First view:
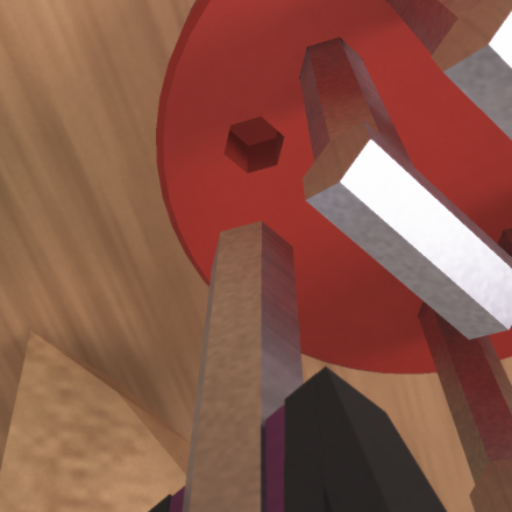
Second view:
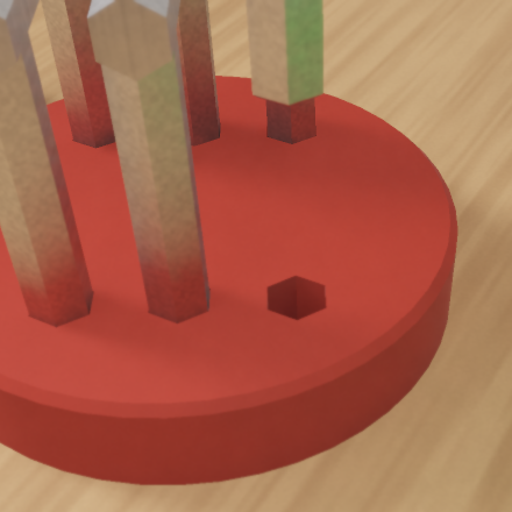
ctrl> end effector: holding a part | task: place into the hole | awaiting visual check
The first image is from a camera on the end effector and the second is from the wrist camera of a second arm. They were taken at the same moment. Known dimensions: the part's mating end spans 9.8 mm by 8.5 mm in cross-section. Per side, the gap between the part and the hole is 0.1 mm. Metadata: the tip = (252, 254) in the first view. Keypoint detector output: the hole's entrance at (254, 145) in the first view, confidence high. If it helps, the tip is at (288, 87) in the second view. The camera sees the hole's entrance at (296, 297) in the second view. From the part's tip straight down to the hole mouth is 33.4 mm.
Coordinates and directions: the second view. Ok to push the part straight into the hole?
Yes. It's lined up and straight, so push it straight in.
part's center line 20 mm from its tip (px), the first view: (249, 369)
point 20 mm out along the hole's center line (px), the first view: (253, 202)
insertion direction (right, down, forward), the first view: [0.00, -0.40, 0.91]
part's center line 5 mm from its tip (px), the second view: (286, 48)
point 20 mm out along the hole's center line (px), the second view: (292, 182)
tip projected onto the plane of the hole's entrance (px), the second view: (296, 297)
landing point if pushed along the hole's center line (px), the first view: (254, 145)
